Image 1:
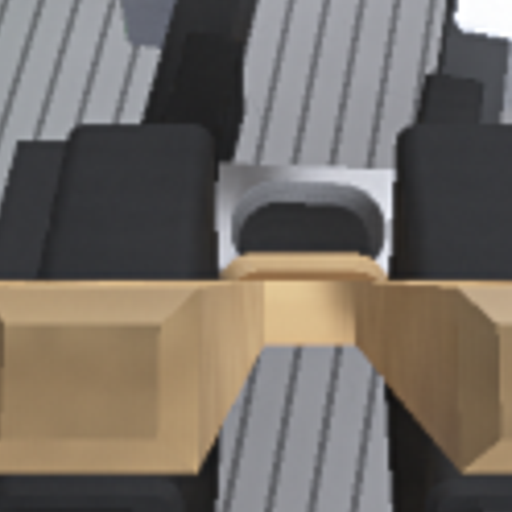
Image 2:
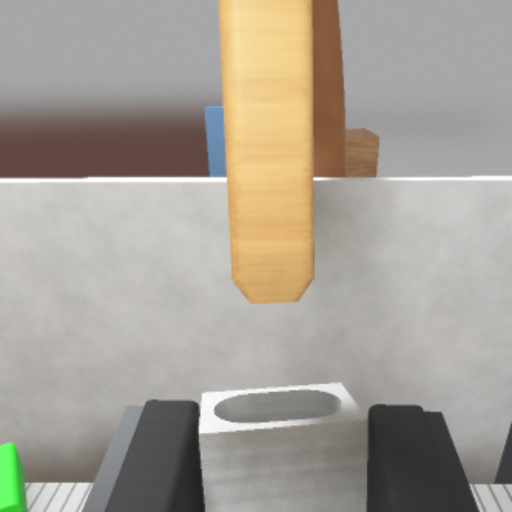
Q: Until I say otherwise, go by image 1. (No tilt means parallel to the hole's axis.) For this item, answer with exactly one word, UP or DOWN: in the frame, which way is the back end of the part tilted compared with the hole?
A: DOWN
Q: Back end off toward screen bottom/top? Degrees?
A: Toward screen bottom, 2°
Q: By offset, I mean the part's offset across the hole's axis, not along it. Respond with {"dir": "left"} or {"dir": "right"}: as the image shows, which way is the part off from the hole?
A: {"dir": "left"}
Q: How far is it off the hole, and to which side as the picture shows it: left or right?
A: 1.2 mm to the left
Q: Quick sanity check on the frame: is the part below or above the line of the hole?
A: Below
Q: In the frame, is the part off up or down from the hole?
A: down
